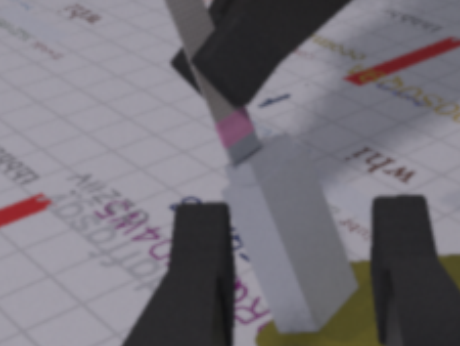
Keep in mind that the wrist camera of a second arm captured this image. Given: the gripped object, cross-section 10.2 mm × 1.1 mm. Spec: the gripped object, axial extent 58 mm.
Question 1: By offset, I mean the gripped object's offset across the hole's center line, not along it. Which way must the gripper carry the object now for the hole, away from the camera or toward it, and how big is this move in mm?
Away from the camera, 5 mm.
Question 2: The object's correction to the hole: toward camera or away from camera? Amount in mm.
Away from camera, 5 mm.
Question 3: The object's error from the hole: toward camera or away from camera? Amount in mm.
Toward camera, 5 mm.
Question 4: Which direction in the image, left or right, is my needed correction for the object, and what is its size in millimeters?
Right, 3 mm
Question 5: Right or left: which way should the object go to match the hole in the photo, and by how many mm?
Right, 3 mm
